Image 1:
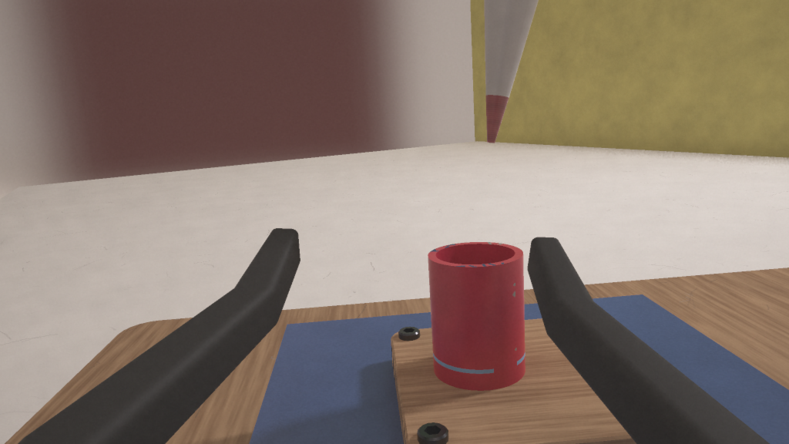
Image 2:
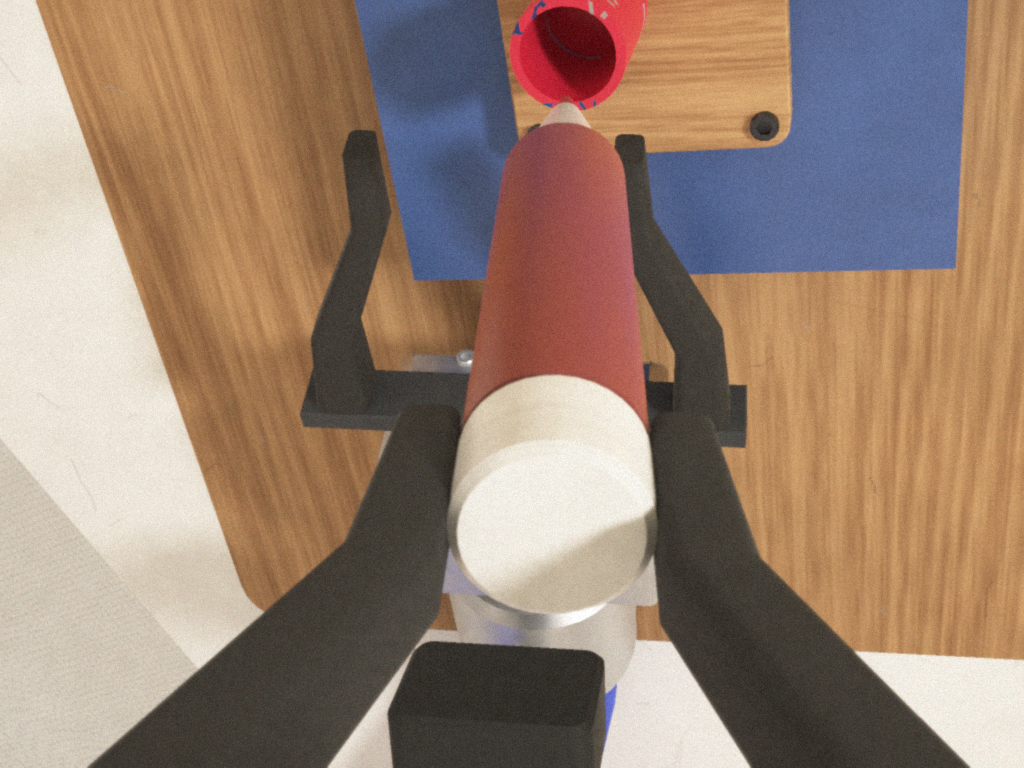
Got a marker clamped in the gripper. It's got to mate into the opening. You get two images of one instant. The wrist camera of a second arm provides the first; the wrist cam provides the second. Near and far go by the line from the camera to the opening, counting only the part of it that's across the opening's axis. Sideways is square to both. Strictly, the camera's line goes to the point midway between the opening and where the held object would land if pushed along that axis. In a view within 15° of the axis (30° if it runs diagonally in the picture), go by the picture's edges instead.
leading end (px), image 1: (490, 142)
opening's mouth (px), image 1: (474, 253)
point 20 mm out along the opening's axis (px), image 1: (472, 171)
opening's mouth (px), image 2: (567, 55)
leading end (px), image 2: (566, 100)
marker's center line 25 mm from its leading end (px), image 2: (564, 144)
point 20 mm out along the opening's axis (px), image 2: (546, 93)
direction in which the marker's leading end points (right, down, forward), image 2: [0.05, -0.48, 0.88]
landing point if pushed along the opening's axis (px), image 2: (591, 49)
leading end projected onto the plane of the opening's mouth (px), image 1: (493, 251)

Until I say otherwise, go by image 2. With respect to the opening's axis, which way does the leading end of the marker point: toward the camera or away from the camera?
away

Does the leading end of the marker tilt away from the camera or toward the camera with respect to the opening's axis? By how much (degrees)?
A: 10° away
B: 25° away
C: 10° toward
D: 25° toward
A

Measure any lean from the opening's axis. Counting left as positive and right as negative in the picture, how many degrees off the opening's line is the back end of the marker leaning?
-7°

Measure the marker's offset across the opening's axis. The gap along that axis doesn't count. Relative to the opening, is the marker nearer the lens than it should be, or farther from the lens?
Nearer

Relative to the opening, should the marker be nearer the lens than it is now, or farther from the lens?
Farther

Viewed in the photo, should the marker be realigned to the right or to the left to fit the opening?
Left

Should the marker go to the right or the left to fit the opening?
It should go to the left.

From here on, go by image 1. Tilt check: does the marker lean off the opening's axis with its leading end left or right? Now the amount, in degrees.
10° left

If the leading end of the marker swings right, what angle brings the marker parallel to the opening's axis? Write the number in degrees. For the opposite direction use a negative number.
10
